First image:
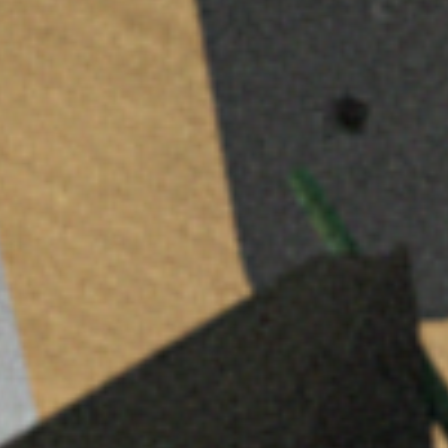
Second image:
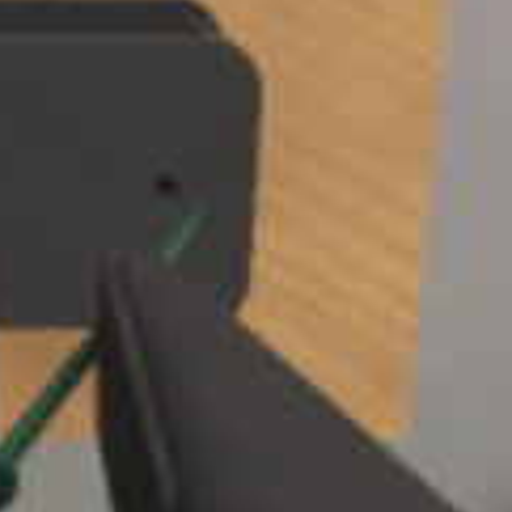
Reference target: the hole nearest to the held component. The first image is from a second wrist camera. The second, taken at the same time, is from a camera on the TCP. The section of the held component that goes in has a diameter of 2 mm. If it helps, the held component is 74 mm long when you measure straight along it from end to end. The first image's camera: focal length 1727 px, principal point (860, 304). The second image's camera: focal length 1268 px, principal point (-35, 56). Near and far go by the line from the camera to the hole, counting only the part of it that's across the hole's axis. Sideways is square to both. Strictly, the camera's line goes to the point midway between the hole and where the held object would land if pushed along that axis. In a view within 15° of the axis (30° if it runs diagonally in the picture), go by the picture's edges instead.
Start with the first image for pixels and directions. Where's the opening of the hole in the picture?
(349, 114)

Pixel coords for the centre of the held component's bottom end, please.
(293, 167)

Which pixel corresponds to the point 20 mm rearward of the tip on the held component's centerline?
(341, 243)

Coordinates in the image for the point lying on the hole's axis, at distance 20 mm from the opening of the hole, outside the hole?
(299, 173)

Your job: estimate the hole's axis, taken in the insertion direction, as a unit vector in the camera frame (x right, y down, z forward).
[-0.07, -0.34, 0.94]

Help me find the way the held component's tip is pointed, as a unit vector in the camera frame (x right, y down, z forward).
[-0.45, -0.35, 0.82]

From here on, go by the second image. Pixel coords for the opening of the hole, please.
(166, 190)

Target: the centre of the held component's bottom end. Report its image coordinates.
(203, 203)

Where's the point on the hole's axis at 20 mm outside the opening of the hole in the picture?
(192, 250)

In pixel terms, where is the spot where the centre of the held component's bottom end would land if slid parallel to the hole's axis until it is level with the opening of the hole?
(189, 176)

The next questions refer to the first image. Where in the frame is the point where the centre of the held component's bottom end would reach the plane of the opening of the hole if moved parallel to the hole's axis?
(319, 138)

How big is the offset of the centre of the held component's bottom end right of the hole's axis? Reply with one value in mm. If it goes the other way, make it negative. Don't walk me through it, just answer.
-3

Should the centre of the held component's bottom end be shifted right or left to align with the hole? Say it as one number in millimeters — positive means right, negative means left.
3

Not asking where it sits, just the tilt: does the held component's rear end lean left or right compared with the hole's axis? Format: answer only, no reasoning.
right

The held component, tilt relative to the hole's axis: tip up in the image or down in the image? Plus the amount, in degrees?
2.9° up

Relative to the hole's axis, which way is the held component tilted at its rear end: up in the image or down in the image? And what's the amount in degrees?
2.9° down

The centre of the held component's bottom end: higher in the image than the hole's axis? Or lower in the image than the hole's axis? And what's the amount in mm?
2 mm lower

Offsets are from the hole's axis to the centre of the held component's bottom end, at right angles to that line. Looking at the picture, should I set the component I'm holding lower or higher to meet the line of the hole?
higher

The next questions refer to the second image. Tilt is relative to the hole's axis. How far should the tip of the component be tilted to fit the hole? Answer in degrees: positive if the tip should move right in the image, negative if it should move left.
-18.3°

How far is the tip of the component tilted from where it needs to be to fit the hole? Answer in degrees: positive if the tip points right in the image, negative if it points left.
+18.3°
